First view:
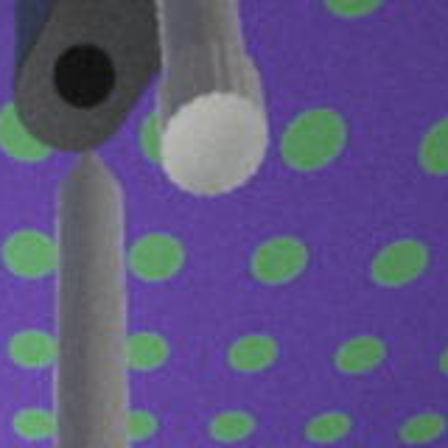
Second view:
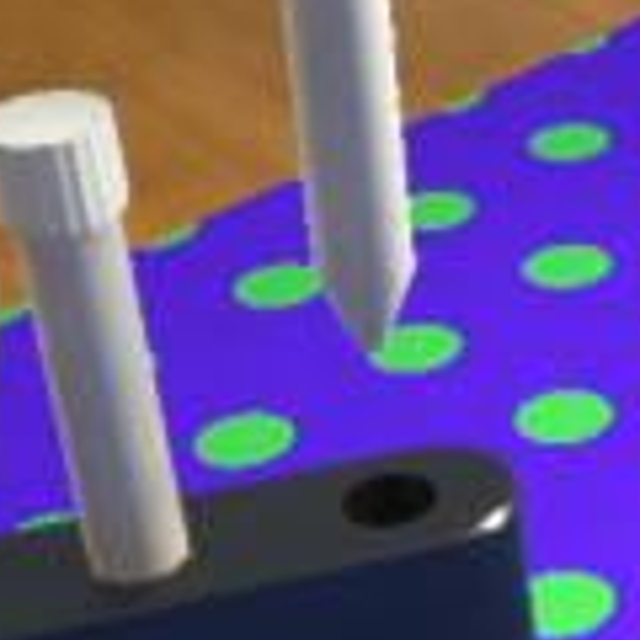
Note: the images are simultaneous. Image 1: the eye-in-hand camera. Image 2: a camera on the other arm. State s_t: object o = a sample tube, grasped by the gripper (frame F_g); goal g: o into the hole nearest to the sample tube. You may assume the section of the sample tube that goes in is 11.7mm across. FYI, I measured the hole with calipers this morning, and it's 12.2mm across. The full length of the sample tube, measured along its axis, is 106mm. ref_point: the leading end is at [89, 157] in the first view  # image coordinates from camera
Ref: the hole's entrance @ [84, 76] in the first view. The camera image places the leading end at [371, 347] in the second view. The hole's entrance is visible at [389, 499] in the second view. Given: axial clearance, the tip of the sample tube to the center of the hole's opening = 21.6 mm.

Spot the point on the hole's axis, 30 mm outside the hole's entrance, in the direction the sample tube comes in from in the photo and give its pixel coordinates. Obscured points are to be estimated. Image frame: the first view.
[87, 182]

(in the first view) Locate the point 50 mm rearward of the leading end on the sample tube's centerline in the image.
[91, 374]

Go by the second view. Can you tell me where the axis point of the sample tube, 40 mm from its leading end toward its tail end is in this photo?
[339, 41]

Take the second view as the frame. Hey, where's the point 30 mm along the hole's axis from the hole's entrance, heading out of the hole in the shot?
[358, 292]

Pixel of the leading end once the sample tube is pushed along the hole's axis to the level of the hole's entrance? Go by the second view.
[394, 494]

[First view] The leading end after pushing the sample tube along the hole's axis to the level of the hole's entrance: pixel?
[86, 83]

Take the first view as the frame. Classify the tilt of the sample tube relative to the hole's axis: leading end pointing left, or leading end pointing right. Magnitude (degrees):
Right, 1°

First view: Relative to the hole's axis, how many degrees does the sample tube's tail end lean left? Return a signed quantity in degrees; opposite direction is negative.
1

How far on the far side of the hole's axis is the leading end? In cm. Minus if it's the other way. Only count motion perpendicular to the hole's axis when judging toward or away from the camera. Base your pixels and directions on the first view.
0.12

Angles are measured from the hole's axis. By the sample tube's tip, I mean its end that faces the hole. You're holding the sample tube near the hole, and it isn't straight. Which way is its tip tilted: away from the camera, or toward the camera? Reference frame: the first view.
toward

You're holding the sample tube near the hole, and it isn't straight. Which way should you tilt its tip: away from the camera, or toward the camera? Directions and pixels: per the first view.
away

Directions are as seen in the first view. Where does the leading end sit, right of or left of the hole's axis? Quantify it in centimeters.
Right, 0.04 cm
